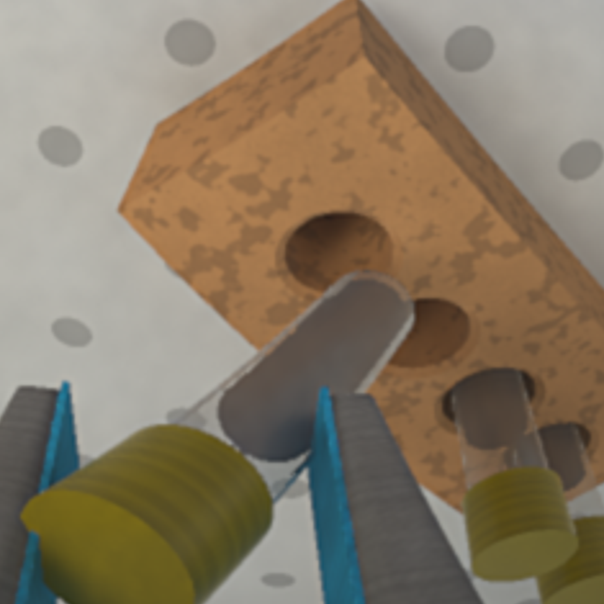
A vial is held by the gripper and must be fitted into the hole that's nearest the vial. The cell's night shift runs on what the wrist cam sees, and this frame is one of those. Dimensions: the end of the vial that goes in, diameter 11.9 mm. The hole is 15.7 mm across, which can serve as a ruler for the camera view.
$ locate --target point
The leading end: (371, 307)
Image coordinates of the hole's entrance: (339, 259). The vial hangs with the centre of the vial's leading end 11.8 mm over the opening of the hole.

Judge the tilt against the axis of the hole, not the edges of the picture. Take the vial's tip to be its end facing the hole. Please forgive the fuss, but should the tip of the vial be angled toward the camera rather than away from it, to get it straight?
Yes
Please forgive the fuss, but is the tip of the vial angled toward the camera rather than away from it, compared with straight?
No
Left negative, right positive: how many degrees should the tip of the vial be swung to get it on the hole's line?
-19°
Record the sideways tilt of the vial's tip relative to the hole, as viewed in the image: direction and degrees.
Right, 19°
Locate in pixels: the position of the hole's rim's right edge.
(394, 254)
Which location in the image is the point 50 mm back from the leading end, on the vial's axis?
(177, 504)
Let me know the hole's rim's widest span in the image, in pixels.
110 px
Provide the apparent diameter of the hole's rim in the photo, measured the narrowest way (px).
82 px
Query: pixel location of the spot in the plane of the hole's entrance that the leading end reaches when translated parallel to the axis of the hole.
(367, 258)
